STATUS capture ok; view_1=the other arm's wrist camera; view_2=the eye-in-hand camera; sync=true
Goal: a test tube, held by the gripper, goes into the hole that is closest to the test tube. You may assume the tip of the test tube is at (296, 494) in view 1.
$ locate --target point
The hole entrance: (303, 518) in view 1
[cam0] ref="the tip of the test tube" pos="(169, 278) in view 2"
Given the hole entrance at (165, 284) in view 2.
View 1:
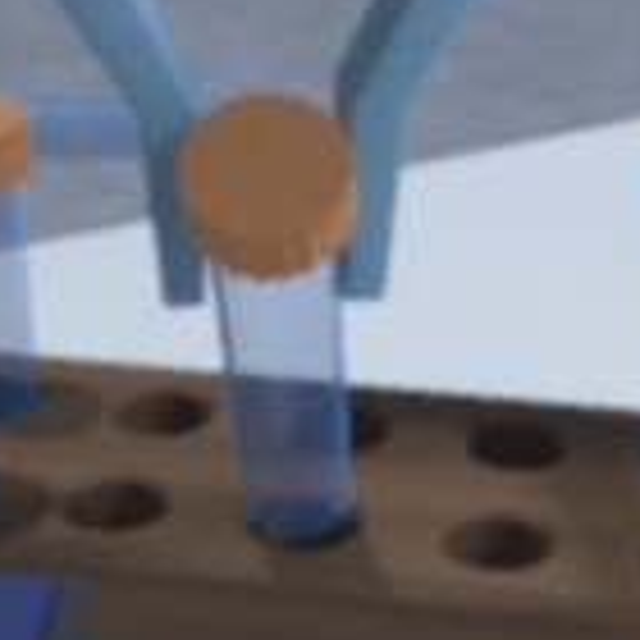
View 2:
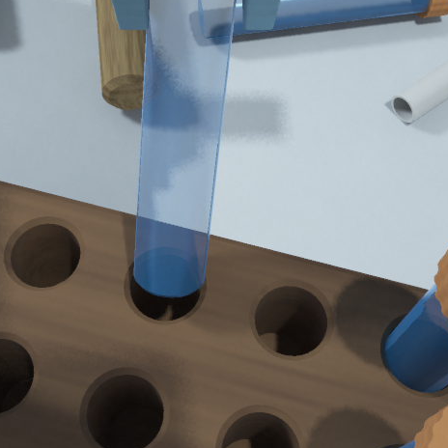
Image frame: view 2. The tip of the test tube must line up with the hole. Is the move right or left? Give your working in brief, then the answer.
Leading end at (169, 278), hole at (165, 284)
Gap along the axis ≈ 4.0 mm
Pushed straight in, it lands at (169, 284)
Its miss has a component of 4.3 px right
Scale that way ≈ 4.53 px/mm
Offset = 4.3 / 4.53 = 0.9 mm
Final answer: Left

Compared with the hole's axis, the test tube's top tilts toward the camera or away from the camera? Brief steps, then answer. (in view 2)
Leading end at (169, 278)
50 mm back along its center line: (187, 51)
If it were straight, that would be at (157, 158)
The difference has a component of 133.8 px away from the camera
At about 4.96 px/mm, that's 133.8 / 4.96 = 27.0 mm
Its top leans asin(27.0 / 50) = 33° that way, so its leading end points toward the camera
Final answer: Away

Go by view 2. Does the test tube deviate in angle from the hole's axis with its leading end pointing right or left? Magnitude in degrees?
Left, 9 degrees

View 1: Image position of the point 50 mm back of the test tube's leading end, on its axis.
(280, 322)

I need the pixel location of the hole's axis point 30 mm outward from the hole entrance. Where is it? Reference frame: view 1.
(303, 333)

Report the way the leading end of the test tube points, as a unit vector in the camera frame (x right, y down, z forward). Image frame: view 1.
[0.03, 0.38, 0.92]

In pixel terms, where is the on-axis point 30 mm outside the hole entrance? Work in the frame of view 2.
(158, 226)

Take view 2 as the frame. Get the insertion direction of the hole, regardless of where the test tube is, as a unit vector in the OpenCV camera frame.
[0.00, 0.45, 0.89]

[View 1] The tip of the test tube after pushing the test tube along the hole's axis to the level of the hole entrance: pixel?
(296, 518)

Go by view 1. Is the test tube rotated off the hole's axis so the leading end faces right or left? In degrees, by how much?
Right, 2 degrees

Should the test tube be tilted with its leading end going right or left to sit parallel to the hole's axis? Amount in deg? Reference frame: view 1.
Left, 2 degrees
